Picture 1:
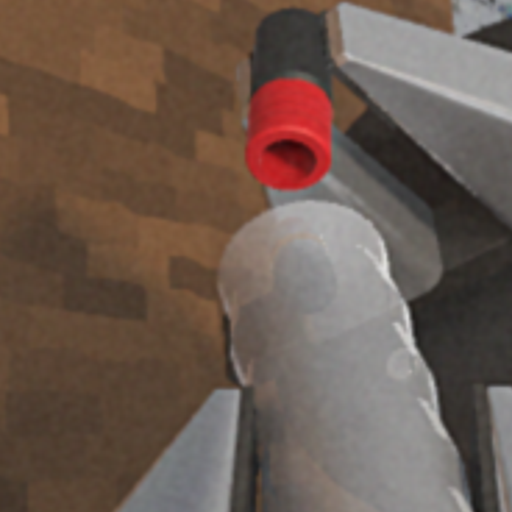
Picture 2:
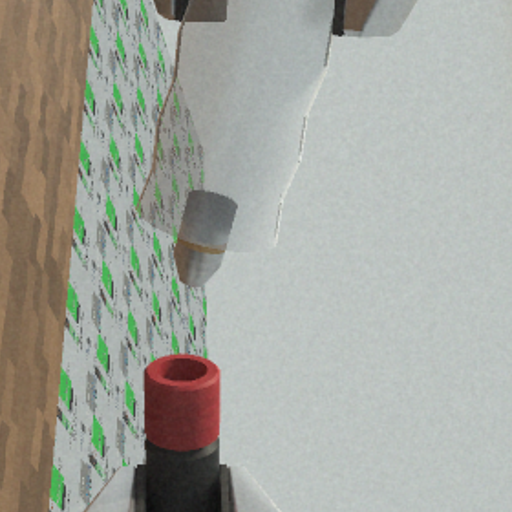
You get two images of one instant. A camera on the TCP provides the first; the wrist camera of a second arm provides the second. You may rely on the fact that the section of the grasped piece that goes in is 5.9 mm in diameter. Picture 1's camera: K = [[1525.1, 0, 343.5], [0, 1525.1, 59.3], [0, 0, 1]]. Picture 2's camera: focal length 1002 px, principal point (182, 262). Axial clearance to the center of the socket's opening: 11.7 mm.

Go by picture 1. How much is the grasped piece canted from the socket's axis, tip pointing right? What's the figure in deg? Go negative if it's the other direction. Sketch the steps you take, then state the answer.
Tip at (291, 228)
30 mm back along its center line: (345, 425)
If it were straight, that would be at (280, 464)
The difference has a component of 61.9 px right
At about 11.39 px/mm, that's 61.9 / 11.39 = 5.4 mm
Its rear end leans asin(5.4 / 30) = 10° that way, so its tip points left
=> -10
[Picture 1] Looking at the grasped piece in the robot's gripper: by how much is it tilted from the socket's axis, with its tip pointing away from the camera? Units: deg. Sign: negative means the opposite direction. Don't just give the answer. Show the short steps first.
If it were straight, the grasped piece would be seen about 44° from end-on
It's seen about 36° from end-on
Its rear end leans 44 - 36 = 8° towards the camera, so its tip points away from the camera
=> +8
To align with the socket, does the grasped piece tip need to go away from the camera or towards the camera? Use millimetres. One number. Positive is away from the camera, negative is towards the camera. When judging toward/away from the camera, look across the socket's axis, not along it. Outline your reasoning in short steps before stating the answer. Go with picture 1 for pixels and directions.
Picture 1: tip at (291, 228), socket at (287, 161)
Picture 2: tip at (191, 281), socket at (182, 369)
Let g be the gap along the axis, d the offset away from picture 1's camera, and s the offset to the right in picture 1
s ≈ 0.6 mm
In picture 1 it looks 7.0 mm out along the axis: 0.66 g + 0.75 d = 7.0
In picture 2 it looks 10.5 mm out along the axis: 0.89 g - 0.36 d - 0.28 s = 10.5
Solving: g = 11.6 mm, d = -0.9 mm
=> +0.9
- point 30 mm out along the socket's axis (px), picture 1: (278, 369)
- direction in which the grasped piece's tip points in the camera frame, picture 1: [-0.19, -0.48, 0.86]
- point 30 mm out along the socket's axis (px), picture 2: (182, 133)
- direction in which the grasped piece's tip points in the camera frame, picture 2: [-0.24, 0.91, 0.34]
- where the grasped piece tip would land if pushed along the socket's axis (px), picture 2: (191, 368)
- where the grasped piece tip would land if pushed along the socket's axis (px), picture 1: (294, 154)
